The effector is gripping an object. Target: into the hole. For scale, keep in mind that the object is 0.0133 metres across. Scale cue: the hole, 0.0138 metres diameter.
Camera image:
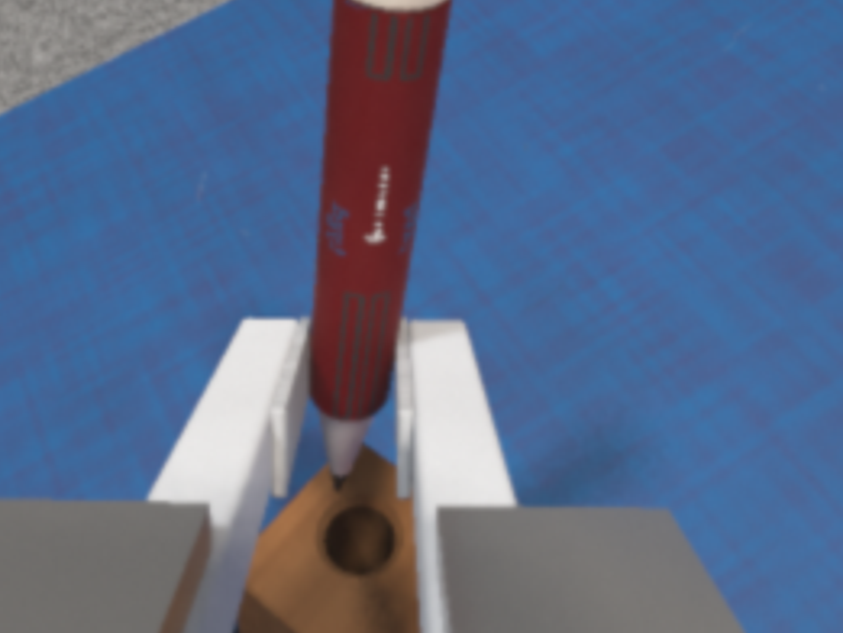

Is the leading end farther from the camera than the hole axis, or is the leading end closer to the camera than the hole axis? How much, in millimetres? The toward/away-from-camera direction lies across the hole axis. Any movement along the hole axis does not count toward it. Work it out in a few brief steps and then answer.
Leading end at [337, 488], hole at [359, 535]
Gap along the axis ≈ 12.8 mm
Pushed straight in, it lands at [339, 523]
Its miss has a component of 12.4 px farther from the camera
Scale that way ≈ 4.95 px/mm
Offset = 12.4 / 4.95 = 2.5 mm
=> 2.5 mm farther
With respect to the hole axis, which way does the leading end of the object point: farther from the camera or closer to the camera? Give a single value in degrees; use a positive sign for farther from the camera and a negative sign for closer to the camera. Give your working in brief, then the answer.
If it were straight, the object would be seen about 30° from end-on
It's seen about 31° from end-on
Its back end leans 31 - 30 = 1° farther from the camera, so its leading end points closer to the camera
=> -1
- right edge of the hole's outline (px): [395, 533]
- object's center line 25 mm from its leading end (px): [346, 406]
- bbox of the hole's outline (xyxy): [323, 501, 395, 570]
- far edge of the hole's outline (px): [357, 501]
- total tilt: 5°
